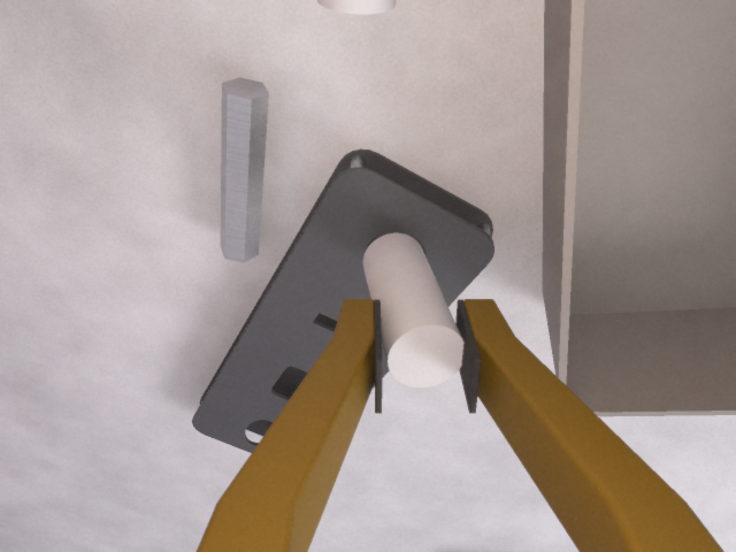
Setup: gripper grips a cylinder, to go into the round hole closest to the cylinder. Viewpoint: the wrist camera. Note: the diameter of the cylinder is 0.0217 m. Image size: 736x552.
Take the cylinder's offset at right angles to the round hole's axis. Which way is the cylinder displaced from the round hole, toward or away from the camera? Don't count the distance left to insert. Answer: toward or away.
toward
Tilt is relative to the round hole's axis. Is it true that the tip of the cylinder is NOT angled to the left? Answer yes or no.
no
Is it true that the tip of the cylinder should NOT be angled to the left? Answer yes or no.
yes
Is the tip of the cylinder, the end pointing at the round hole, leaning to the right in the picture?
No
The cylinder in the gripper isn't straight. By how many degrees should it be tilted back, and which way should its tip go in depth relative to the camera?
10.6°, tip toward the camera
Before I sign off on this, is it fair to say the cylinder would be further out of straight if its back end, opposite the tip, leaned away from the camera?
No
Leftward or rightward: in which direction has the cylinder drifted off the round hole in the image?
Leftward
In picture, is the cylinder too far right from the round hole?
No
